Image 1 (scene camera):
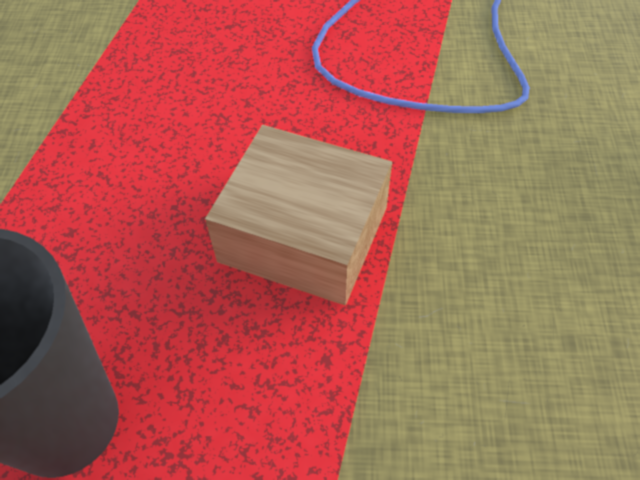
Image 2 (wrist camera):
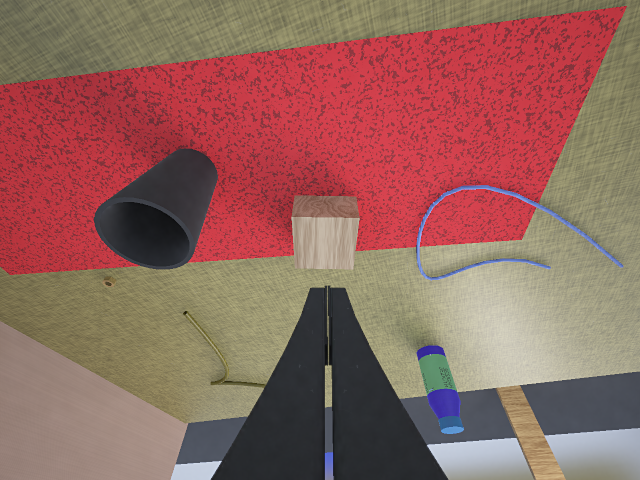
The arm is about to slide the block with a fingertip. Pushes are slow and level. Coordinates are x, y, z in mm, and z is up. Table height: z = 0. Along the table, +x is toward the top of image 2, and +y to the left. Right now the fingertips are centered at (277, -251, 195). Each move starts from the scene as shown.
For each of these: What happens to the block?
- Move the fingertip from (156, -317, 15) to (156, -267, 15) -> It slides along with almost no turn.
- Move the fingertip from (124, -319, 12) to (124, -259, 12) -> It slides, and turns clockwise by about 30° (seen from above).
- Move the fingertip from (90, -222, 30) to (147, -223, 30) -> It slides, and turns clockwise by about 25° (seen from above).
